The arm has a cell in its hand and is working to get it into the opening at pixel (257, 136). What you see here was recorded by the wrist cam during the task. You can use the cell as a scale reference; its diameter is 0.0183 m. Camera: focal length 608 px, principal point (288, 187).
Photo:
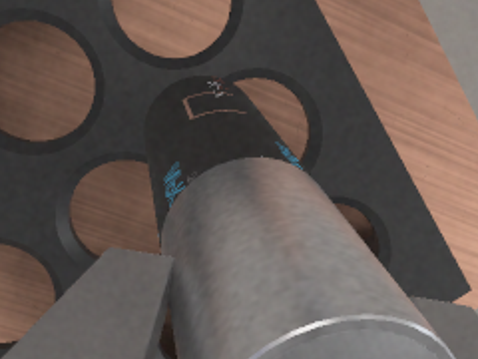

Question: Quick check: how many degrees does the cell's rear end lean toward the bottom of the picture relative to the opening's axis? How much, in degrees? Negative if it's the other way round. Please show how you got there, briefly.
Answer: Tip at (202, 132)
50 mm back along its center line: (280, 308)
If it were straight, that would be at (229, 218)
The difference has a component of 96.6 px toward the bottom of the picture
At about 11.43 px/mm, that's 96.6 / 11.43 = 8.5 mm
Its rear end leans asin(8.5 / 50) = 10° that way, so its tip points toward the top of the picture
=> +10
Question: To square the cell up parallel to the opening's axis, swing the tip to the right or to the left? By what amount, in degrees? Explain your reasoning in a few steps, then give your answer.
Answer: Tip at (202, 132)
50 mm back along its center line: (280, 308)
If it were straight, that would be at (229, 218)
The difference has a component of 50.7 px to the right
At about 12.03 px/mm, that's 50.7 / 12.03 = 4.2 mm
Its rear end leans asin(4.2 / 50) = 5° that way, so its tip points to the left
=> right, 5 deg
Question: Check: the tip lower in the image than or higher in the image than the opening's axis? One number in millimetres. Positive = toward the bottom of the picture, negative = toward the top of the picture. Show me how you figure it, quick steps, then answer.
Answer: Tip at (202, 132), opening at (257, 136)
Gap along the axis ≈ 11.5 mm
Pushed straight in, it lands at (199, 123)
Its miss has a component of 14.4 px toward the top of the picture
Scale that way ≈ 5.58 px/mm
Offset = 14.4 / 5.58 = 2.6 mm
=> -2.6
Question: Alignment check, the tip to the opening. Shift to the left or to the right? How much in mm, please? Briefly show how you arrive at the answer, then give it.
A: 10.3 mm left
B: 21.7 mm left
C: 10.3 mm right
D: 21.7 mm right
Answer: Tip at (202, 132), opening at (257, 136)
Gap along the axis ≈ 11.5 mm
Pushed straight in, it lands at (199, 123)
Its miss has a component of 57.6 px to the left
Scale that way ≈ 5.61 px/mm
Offset = 57.6 / 5.61 = 10.3 mm
=> C
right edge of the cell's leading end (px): (258, 129)
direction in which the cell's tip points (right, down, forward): [-0.26, -0.38, 0.89]
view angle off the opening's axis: 11 deg
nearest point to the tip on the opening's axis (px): (266, 146)
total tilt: 11 deg
